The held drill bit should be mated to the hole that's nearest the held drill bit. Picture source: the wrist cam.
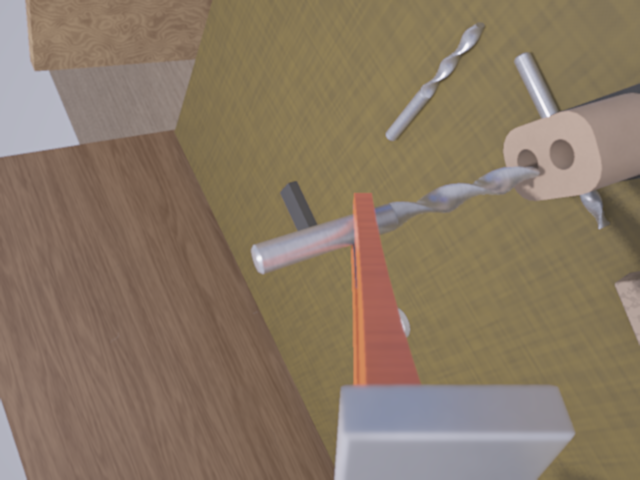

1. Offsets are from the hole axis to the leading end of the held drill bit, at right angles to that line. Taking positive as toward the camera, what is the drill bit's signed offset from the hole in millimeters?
+4.1 mm
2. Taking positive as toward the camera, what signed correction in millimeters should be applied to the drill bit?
-4.1 mm
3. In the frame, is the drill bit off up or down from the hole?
down
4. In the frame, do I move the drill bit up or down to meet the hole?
up
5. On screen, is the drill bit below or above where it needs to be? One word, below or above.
below
